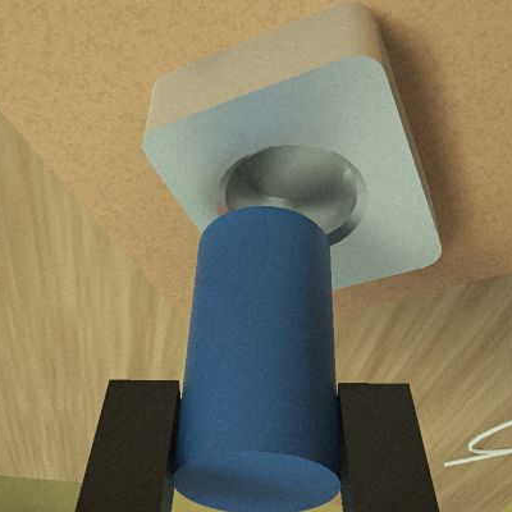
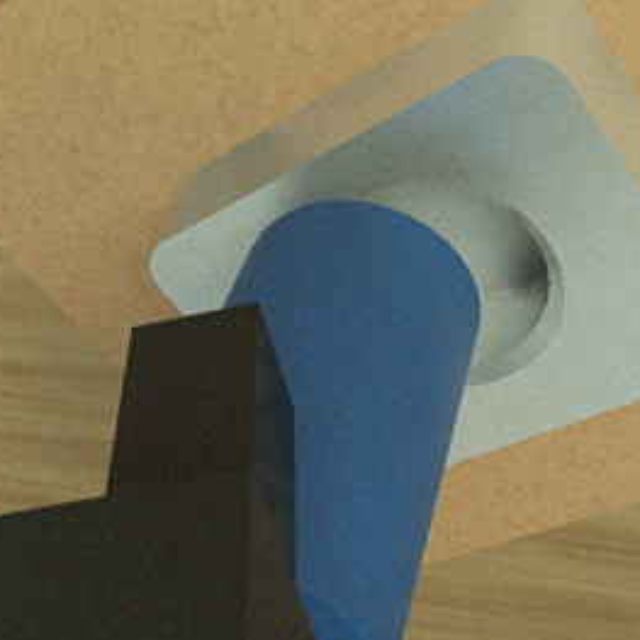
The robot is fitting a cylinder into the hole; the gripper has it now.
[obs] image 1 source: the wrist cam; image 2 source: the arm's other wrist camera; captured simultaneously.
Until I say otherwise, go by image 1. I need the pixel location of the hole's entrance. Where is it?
(291, 204)
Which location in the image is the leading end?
(264, 252)
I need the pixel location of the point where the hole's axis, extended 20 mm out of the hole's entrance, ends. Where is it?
(292, 274)
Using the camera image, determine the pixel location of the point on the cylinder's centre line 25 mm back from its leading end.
(260, 350)
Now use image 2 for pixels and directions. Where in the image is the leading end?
(359, 301)
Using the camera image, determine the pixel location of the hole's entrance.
(428, 289)
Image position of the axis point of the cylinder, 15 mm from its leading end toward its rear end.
(329, 384)
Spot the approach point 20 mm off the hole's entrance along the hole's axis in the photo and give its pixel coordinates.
(400, 397)
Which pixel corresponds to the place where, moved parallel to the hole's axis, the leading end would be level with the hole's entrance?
(374, 255)
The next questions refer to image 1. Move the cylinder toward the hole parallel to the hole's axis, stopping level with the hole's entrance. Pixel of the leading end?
(264, 222)
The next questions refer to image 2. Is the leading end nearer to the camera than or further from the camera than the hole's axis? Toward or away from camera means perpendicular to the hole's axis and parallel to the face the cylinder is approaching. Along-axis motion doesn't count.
nearer
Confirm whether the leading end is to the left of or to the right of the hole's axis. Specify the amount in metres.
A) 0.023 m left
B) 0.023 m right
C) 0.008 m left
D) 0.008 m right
C
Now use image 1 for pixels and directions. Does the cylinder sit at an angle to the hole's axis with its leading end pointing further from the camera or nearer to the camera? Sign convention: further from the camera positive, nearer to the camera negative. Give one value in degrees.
-1
